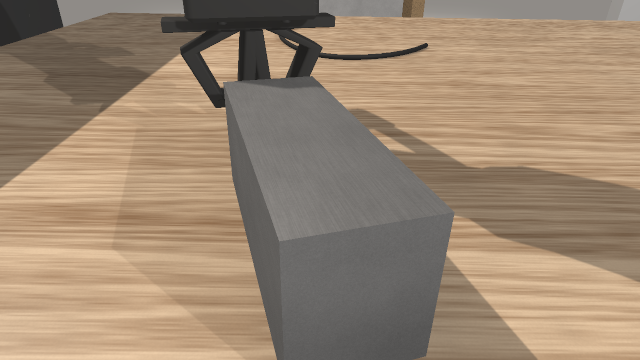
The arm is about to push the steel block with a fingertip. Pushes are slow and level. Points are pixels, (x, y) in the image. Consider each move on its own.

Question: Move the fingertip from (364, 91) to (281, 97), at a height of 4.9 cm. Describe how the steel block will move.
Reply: It slides, and turns counterclockwise by about 15° (seen from above).

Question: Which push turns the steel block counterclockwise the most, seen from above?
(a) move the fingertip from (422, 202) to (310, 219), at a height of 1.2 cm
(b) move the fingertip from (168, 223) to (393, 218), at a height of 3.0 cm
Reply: (b)
